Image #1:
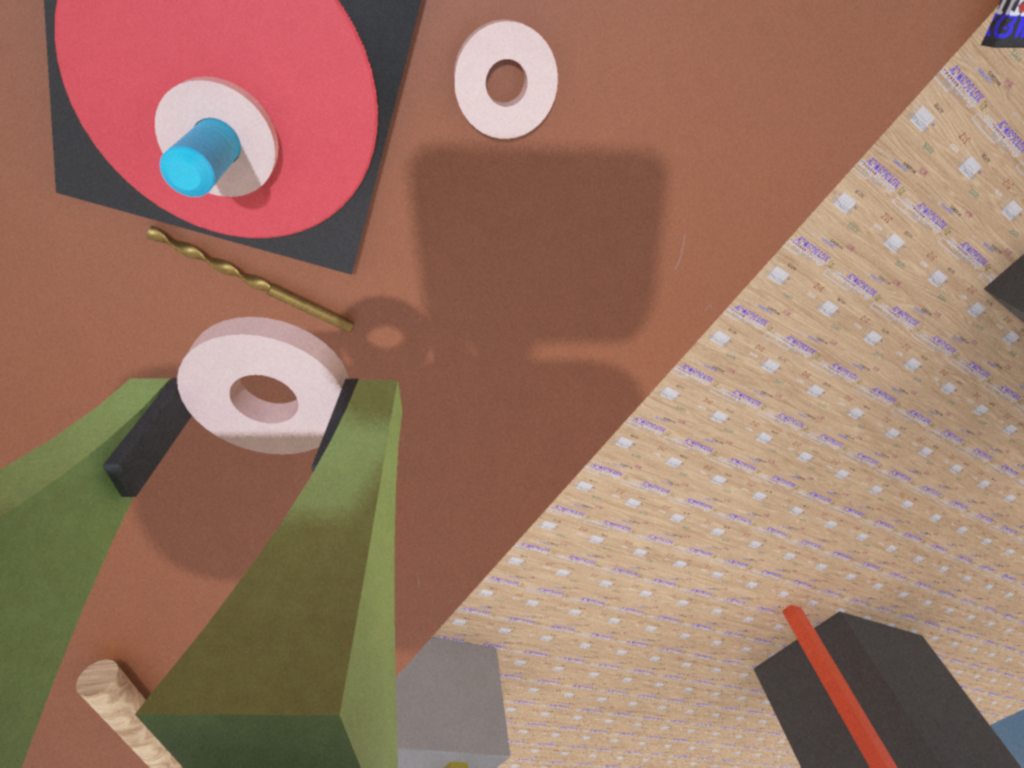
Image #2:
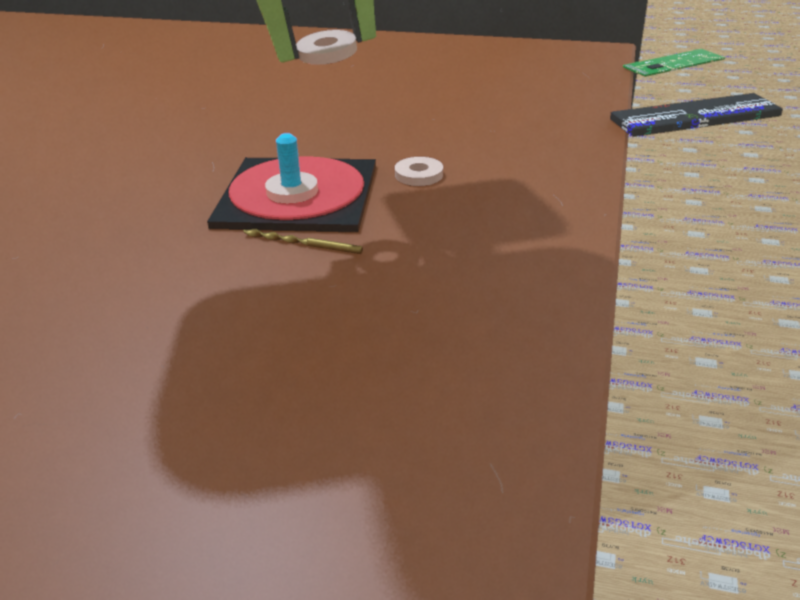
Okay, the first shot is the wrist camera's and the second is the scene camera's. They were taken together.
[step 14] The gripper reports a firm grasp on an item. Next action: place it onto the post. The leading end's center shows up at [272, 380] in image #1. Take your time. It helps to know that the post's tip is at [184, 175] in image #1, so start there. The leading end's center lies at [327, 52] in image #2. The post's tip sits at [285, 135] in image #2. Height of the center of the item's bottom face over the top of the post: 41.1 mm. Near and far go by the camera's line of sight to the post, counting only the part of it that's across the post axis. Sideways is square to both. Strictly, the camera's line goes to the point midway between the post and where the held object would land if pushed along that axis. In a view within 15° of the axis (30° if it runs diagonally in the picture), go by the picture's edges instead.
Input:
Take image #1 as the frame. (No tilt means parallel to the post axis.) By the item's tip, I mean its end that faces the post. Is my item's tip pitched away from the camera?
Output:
No.
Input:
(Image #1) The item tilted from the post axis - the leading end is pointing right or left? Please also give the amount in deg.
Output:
right, 3 degrees
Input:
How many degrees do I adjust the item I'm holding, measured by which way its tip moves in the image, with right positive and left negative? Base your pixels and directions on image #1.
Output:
-3°
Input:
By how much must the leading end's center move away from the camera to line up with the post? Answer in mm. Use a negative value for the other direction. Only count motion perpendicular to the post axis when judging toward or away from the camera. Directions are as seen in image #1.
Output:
-3.5
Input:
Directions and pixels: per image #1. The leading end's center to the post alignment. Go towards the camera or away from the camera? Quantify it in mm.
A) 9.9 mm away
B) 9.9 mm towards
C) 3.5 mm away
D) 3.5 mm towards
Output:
D
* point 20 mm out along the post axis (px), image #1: [146, 214]
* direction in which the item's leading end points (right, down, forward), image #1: [-0.04, -0.66, 0.75]
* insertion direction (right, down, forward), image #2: [0.03, 0.82, 0.57]
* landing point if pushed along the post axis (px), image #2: [335, 146]
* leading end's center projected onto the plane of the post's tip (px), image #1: [307, 265]
